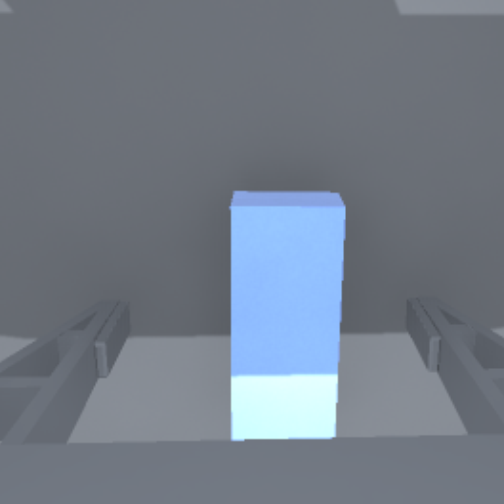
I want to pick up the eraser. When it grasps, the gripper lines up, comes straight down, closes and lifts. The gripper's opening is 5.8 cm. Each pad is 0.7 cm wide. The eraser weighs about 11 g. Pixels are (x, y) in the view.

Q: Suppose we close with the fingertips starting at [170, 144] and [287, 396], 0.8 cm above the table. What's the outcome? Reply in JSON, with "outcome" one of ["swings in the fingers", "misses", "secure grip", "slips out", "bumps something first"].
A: {"outcome": "bumps something first"}
